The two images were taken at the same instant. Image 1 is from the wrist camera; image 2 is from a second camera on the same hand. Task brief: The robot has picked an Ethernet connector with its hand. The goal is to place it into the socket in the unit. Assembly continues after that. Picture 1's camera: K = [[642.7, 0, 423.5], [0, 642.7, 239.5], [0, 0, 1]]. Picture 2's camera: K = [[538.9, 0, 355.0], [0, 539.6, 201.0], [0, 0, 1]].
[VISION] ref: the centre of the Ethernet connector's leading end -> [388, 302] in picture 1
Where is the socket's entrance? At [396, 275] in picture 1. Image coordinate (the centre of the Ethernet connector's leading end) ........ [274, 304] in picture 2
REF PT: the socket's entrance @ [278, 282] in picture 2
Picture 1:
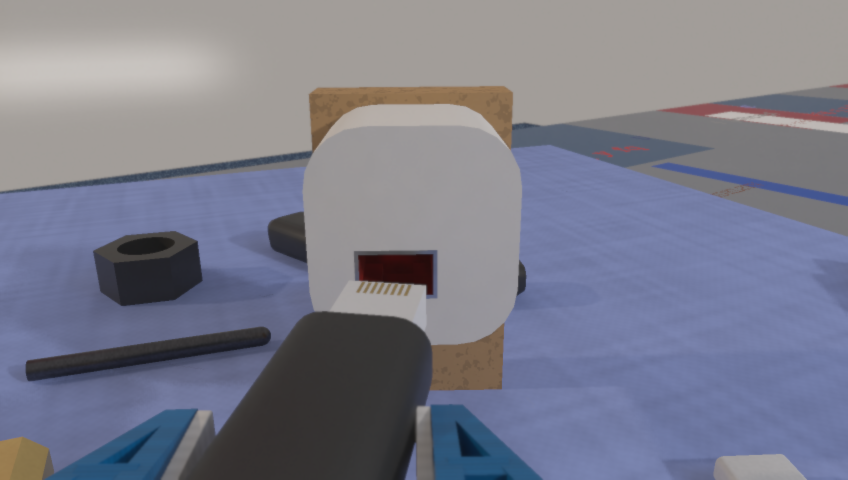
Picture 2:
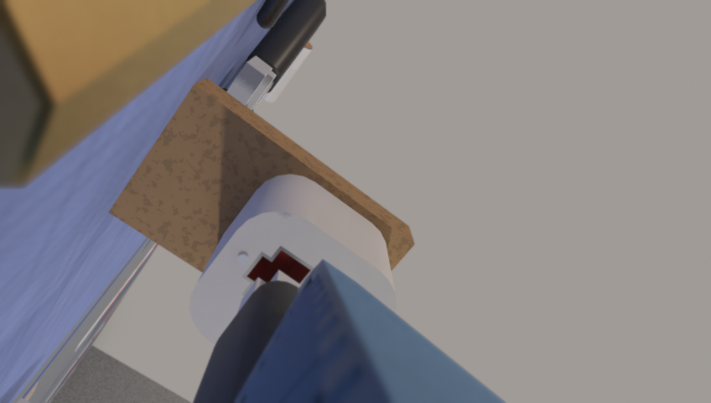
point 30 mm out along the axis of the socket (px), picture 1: [391, 368]
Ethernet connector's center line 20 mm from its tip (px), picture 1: [352, 377]
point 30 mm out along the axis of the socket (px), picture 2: [256, 375]
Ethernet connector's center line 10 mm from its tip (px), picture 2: [271, 324]
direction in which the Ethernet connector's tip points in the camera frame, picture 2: [-0.10, -0.15, 0.98]
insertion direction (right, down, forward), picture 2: [-0.02, -0.33, 0.94]
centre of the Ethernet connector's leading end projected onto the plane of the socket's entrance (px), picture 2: [281, 278]
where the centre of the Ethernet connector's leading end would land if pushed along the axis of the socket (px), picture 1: [390, 275]

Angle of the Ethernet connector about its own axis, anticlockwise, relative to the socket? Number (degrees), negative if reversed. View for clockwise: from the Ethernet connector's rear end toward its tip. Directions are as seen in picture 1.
0

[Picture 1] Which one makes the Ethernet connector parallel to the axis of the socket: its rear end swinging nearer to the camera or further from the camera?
nearer

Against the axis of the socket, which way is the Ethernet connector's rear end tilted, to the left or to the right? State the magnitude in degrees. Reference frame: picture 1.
11° left

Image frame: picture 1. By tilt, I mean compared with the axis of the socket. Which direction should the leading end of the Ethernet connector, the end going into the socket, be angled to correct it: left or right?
left
